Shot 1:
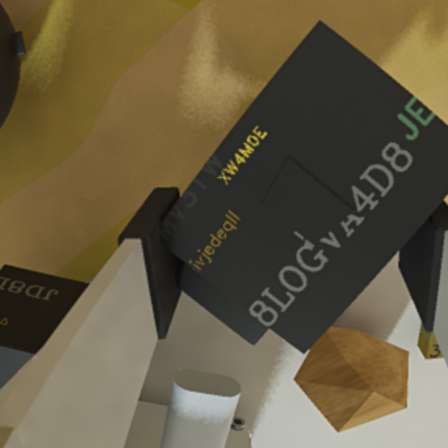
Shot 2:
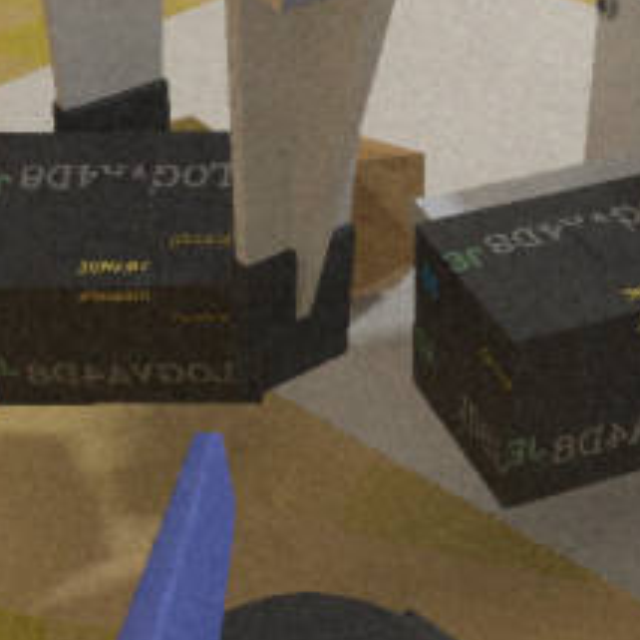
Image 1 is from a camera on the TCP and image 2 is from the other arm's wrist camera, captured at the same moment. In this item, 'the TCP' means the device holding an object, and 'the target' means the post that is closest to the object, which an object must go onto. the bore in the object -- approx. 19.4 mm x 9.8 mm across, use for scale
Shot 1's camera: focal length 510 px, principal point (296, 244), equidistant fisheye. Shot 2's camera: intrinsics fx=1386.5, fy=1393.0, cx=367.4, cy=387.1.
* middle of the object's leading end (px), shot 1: (218, 302)
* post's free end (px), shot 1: (207, 383)
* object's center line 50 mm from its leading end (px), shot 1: (346, 146)
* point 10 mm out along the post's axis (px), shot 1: (214, 355)
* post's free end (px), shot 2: (425, 233)
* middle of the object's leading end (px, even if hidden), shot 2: (314, 267)
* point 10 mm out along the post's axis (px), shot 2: (381, 242)
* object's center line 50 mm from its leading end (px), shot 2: (70, 269)
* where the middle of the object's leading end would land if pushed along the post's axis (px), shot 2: (430, 241)
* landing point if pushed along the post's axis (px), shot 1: (199, 379)

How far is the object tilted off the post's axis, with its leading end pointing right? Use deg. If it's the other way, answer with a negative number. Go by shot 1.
-22.4

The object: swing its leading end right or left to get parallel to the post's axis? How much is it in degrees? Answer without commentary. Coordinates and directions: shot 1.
right, 22.4°

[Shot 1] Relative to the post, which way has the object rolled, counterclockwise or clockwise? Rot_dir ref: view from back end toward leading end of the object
clockwise

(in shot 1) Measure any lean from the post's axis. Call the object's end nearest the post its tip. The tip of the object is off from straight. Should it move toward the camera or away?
away

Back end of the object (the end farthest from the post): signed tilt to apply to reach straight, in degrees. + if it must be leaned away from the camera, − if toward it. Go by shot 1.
-3.5°

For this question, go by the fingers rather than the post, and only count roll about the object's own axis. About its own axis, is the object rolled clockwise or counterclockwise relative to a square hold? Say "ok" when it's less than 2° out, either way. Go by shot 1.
clockwise
